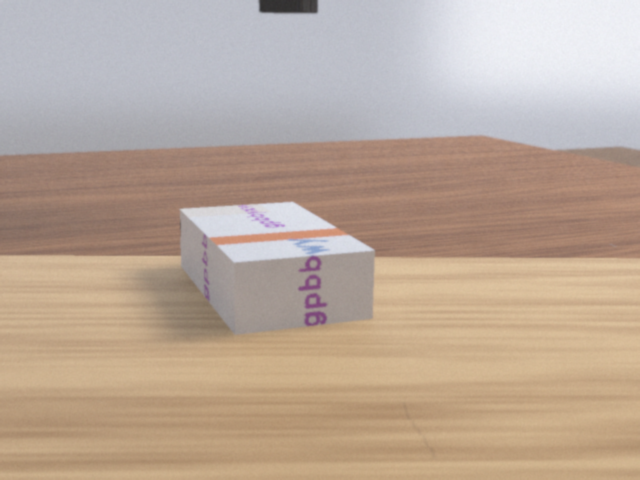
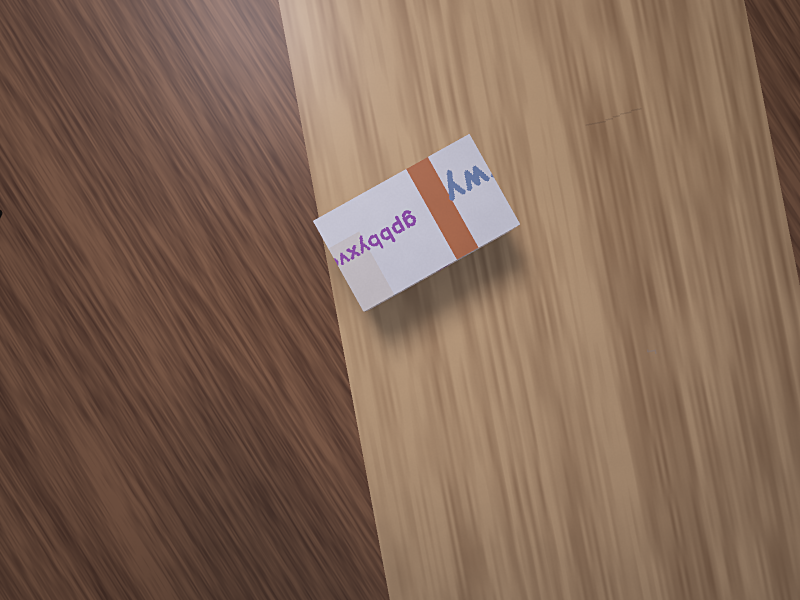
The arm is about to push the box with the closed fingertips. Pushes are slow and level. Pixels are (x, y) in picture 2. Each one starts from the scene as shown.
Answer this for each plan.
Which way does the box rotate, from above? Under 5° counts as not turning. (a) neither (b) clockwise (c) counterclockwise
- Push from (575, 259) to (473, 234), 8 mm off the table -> c
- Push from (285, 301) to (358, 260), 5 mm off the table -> a
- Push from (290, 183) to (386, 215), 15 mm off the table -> c
